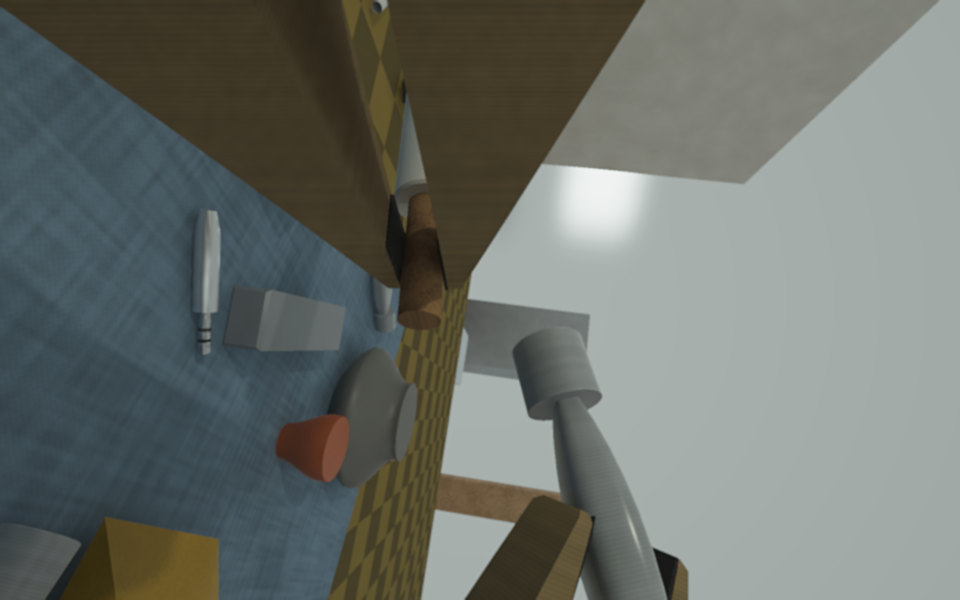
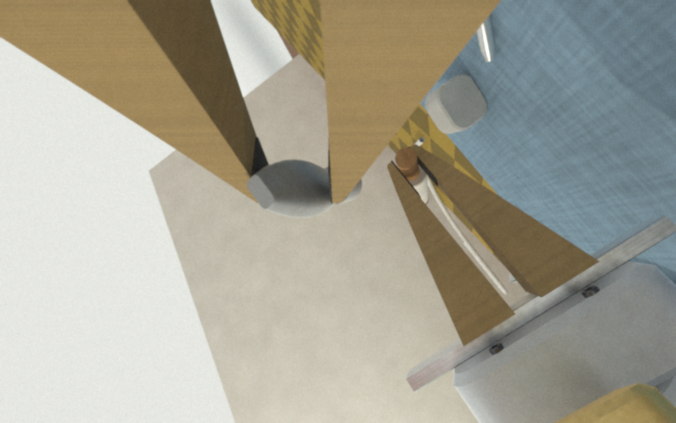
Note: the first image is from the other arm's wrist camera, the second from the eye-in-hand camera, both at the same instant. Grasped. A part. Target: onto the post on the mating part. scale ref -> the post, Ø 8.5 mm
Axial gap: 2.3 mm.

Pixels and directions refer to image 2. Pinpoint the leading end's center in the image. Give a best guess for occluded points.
(345, 184)
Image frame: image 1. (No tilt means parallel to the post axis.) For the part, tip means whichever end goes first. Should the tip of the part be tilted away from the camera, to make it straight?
No
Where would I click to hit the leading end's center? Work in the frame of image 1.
(546, 345)
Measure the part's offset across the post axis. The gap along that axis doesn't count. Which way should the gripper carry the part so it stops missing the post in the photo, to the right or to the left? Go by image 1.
It should carry it to the left.
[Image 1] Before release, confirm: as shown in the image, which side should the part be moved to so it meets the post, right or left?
Left
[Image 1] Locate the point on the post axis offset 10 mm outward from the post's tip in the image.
(415, 369)
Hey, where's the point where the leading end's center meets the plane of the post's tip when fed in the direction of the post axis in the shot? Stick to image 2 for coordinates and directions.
(347, 184)
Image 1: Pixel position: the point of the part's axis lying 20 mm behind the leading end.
(575, 441)
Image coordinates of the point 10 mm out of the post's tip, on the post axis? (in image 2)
(403, 151)
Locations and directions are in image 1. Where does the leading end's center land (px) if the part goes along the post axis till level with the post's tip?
(545, 334)
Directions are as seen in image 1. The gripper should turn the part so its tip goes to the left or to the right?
So the tip goes to the right.
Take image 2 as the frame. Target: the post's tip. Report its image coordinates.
(405, 158)
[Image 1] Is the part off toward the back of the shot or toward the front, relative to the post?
Toward the back
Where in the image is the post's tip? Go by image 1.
(419, 320)
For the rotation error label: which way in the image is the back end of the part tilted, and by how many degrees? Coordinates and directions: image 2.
Left, 5°
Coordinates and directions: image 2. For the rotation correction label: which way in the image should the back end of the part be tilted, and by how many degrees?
Right, 5°
